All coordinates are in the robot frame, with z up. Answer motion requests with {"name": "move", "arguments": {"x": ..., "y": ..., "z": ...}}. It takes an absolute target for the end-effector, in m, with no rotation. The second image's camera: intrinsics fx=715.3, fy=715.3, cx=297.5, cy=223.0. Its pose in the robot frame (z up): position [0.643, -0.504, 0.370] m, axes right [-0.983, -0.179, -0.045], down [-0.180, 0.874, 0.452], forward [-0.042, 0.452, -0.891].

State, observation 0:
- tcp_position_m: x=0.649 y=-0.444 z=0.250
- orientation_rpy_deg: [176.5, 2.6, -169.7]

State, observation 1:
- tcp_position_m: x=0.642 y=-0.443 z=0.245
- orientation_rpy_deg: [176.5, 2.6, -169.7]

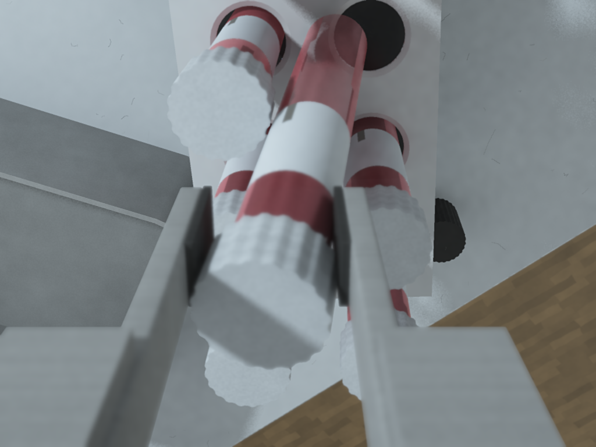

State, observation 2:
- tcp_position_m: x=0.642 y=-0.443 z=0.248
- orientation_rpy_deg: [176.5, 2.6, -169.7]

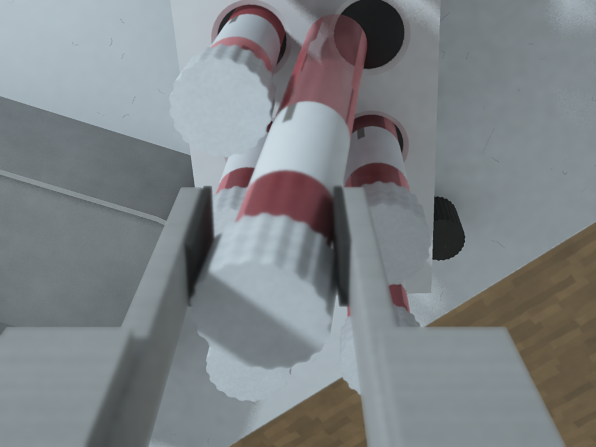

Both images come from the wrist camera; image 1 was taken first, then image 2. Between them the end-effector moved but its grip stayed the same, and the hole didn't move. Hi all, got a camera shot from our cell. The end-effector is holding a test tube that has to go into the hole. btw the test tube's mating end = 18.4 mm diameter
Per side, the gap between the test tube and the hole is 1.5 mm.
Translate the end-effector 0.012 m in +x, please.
{"name": "move", "arguments": {"x": 0.654, "y": -0.443, "z": 0.248}}
